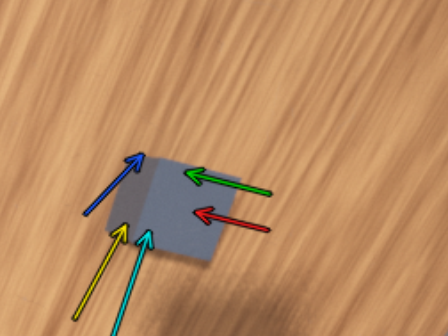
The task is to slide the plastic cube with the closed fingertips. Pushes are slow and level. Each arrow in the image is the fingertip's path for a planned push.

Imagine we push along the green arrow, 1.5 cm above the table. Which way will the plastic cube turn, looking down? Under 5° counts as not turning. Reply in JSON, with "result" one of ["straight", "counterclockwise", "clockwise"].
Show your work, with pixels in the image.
The push goes from [269, 194] to [187, 173].
In the image, it goes mostly left.
The center of mass is at [167, 206].
The push's line passes above the center of mass.
Pushing left, above the center of mass, turns it counterclockwise.
Answer: {"result": "counterclockwise"}
